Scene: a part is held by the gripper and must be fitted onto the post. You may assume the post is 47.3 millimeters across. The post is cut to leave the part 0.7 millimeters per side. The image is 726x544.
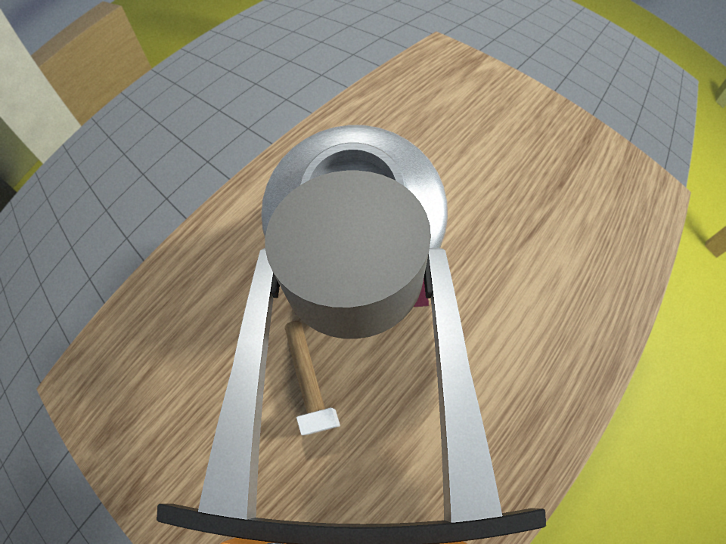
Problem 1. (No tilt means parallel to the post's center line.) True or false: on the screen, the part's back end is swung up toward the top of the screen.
True
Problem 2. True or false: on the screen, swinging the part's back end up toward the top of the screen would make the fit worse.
True
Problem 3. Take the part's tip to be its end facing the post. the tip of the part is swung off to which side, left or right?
right
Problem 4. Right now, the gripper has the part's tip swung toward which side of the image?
Right
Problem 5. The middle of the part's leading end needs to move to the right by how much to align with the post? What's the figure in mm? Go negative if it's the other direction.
-1.1
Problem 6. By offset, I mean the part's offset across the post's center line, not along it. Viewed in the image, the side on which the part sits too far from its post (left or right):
Right
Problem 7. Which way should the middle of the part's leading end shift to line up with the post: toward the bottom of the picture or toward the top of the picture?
Up
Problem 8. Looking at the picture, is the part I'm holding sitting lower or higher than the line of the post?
lower
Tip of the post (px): (352, 189)
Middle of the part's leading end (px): (352, 272)
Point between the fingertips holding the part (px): (352, 250)
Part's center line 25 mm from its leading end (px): (347, 234)
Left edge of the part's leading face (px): (284, 274)
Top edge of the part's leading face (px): (354, 217)
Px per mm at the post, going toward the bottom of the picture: 2.1
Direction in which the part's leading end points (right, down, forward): [0.05, 0.49, 0.87]
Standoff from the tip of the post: 13.9 mm
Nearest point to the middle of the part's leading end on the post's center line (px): (350, 176)
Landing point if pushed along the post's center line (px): (354, 277)
